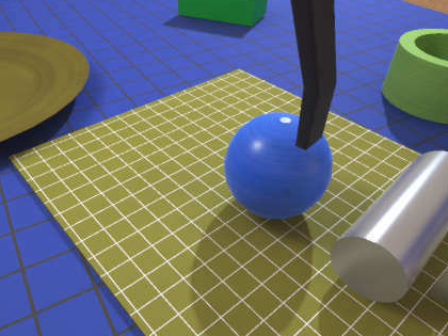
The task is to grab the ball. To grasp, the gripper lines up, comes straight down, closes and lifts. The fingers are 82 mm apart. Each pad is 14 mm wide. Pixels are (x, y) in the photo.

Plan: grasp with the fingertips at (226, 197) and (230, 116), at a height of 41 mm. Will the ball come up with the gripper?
No
